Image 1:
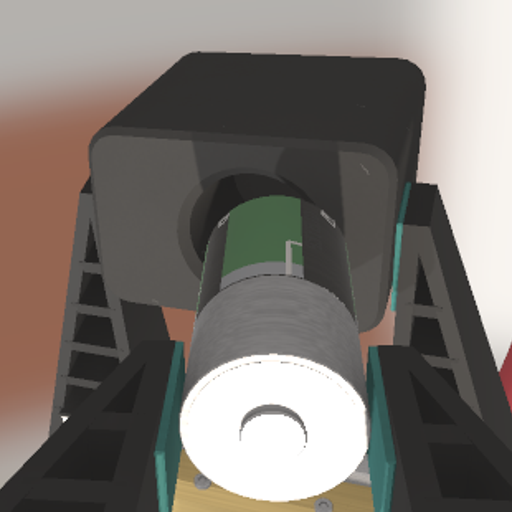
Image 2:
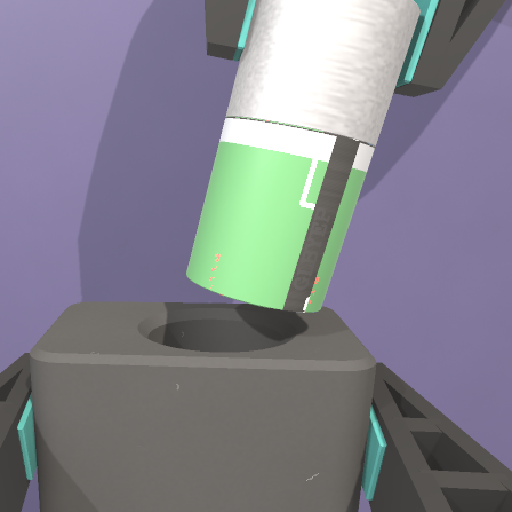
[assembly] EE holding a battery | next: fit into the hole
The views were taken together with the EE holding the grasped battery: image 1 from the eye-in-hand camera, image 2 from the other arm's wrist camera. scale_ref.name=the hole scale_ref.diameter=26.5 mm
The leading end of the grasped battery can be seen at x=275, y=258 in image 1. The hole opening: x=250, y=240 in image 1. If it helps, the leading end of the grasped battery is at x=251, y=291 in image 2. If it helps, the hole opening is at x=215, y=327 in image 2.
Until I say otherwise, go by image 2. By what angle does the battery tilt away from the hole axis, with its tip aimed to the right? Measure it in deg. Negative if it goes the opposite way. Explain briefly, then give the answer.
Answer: Tip at x=251, y=291
30 mm back along its center line: x=299, y=127
If it were straight, that would be at x=260, y=124
The difference has a component of 39.6 px to the right
At about 5.91 px/mm, that's 39.6 / 5.91 = 6.7 mm
Its tail end leans asin(6.7 / 30) = 13° that way, so its tip points to the left
Final answer: -13
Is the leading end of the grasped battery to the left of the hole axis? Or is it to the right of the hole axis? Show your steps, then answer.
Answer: Tip at x=251, y=291, hole at x=215, y=327
Gap along the axis ≈ 7.2 mm
Pushed straight in, it lands at x=250, y=327
Its miss has a component of 34.6 px to the right
Scale that way ≈ 5.22 px/mm
Offset = 34.6 / 5.22 = 6.6 mm
Final answer: Right
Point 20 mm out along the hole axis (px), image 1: x=221, y=291
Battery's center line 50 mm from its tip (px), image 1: x=273, y=432
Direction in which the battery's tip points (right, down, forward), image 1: [0.14, -0.51, 0.85]
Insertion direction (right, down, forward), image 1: [0.36, -0.50, 0.79]
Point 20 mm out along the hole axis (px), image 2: x=219, y=223
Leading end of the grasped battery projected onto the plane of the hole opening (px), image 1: x=284, y=241
